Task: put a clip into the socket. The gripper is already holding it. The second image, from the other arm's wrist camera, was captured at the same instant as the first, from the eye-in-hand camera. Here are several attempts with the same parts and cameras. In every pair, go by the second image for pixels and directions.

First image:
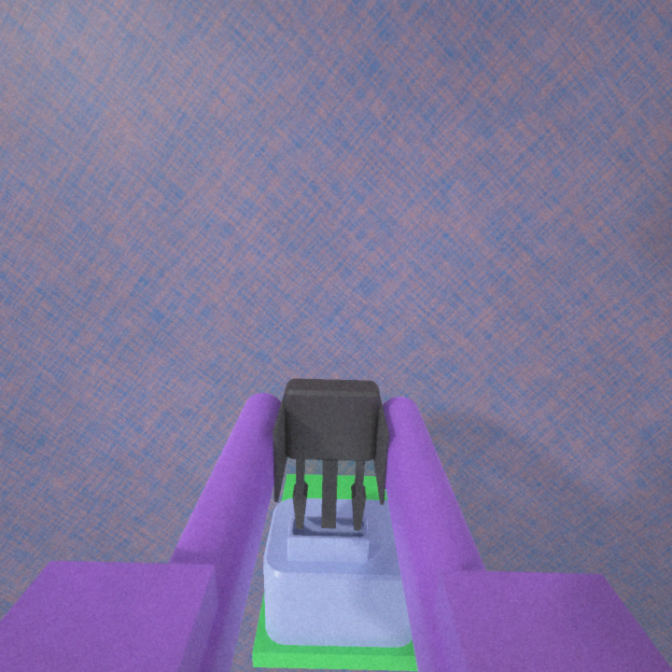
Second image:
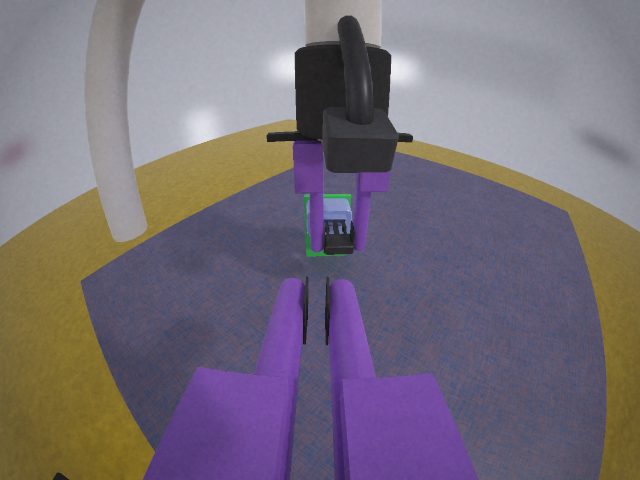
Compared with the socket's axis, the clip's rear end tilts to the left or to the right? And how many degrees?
0 deg
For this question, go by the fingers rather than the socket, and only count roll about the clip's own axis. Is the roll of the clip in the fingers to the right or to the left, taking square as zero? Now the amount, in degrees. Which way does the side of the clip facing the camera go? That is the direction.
0 deg
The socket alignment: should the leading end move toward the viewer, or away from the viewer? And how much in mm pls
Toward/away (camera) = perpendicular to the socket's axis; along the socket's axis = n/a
0.0 mm
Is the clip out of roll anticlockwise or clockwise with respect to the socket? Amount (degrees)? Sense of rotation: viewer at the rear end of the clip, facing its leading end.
0 deg
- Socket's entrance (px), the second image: [334, 222]
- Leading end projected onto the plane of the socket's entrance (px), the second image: [334, 222]

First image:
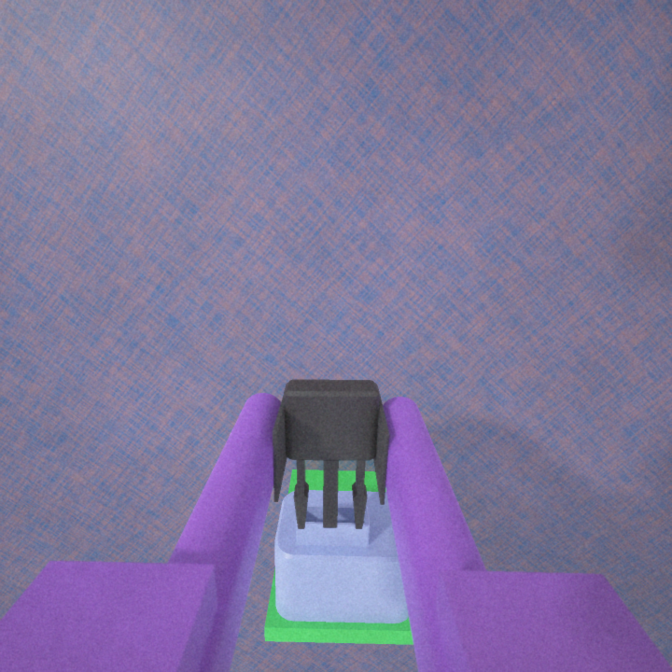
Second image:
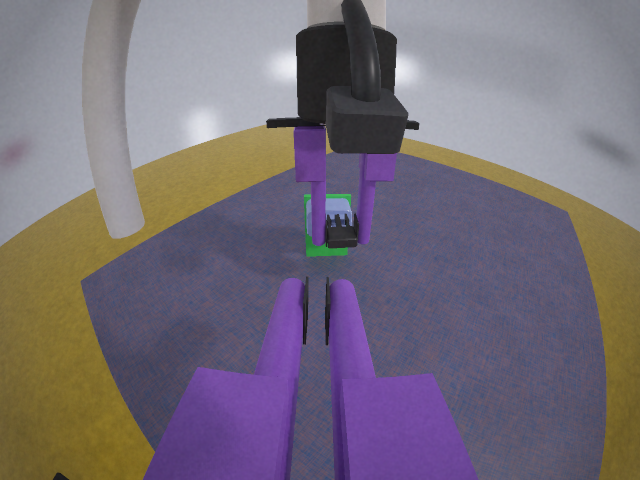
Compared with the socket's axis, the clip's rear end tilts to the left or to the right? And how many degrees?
Right, 1 deg
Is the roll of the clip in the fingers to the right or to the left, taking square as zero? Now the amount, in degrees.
Left, 1 deg
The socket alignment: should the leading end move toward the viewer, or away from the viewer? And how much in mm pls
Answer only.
Away, 11.4 mm
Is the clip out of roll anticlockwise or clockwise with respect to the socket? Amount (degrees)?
Anticlockwise, 1 deg
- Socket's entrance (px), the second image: [334, 222]
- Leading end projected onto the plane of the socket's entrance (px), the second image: [335, 212]

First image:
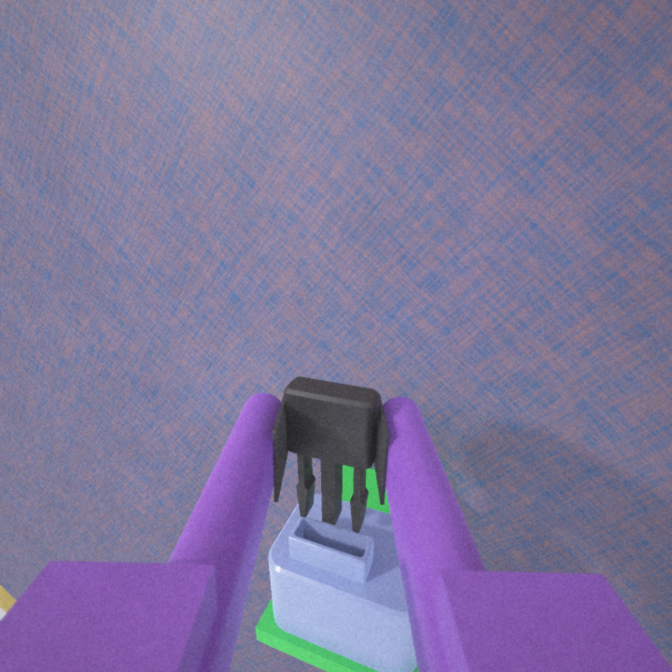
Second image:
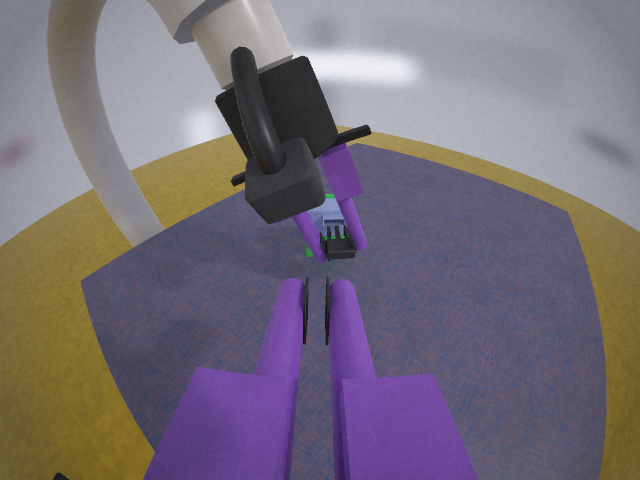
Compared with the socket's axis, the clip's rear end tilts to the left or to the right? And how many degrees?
0 deg
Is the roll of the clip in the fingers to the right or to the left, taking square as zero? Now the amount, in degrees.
Right, 19 deg
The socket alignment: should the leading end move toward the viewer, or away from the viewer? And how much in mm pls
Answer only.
Toward, 5.8 mm
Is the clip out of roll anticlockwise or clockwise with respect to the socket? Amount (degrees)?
Anticlockwise, 1 deg
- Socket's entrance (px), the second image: [334, 222]
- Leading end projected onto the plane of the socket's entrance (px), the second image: [336, 226]
